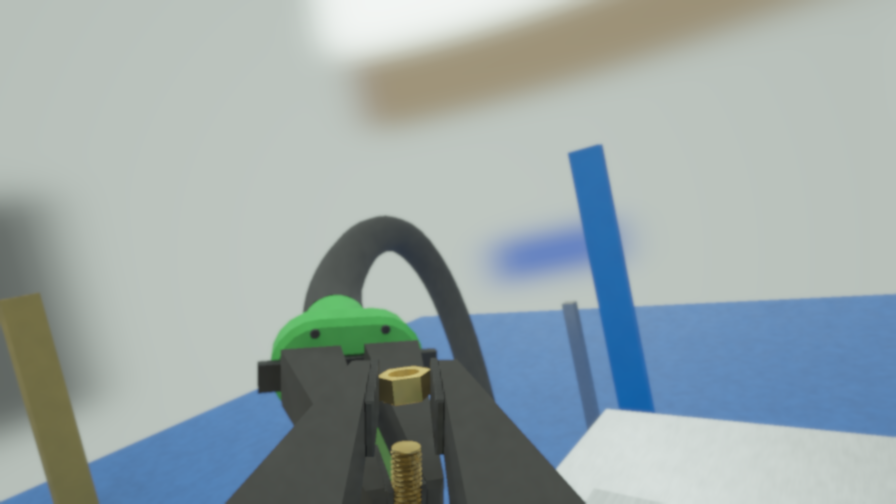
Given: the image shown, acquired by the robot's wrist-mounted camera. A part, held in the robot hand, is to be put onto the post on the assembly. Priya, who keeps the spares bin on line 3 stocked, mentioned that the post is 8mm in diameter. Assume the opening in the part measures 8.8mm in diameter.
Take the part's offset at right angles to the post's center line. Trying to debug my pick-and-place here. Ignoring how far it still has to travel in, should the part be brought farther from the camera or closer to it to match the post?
Closer
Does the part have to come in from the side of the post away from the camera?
Yes
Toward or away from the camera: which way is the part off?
Away from the camera
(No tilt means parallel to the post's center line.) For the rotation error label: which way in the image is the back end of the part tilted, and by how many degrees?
Left, 6°
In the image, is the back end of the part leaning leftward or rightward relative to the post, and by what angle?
Leftward, 6°
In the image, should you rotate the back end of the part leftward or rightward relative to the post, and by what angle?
Rightward, 6°
